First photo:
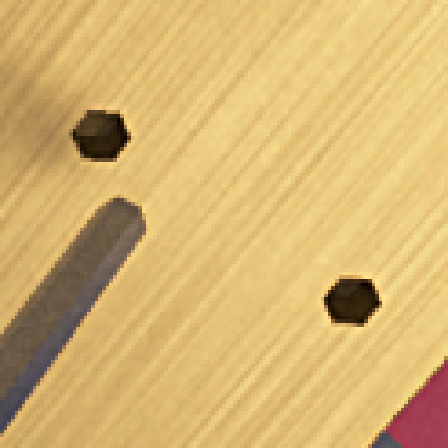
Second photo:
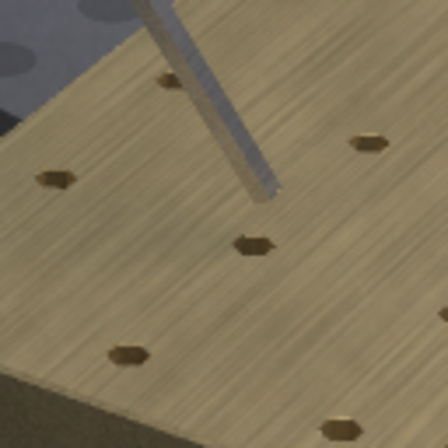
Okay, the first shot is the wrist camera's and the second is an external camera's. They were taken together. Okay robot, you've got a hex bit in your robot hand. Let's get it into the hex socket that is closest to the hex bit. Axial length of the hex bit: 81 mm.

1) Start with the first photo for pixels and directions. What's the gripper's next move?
Swing the hex bit's tail end 29 deg right, pivoting on its tip. Twist it 12 deg counterclockwise, as seen from its tail end. Move the hex bit 3.8 mm closer to the camera. Then slide it straight in.
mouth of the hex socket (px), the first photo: (101, 136)
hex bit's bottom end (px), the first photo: (124, 217)
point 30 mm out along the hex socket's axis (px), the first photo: (145, 286)
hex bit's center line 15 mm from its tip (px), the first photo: (59, 304)
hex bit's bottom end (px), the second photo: (266, 192)
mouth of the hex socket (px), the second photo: (253, 244)
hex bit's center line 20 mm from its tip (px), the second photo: (199, 82)
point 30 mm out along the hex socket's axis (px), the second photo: (262, 41)
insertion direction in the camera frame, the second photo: [-0.02, 0.85, 0.53]
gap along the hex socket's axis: 10.0 mm
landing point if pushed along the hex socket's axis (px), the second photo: (263, 259)
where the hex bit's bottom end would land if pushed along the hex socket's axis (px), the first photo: (110, 171)
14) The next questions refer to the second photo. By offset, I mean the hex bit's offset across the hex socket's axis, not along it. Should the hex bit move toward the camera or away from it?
away
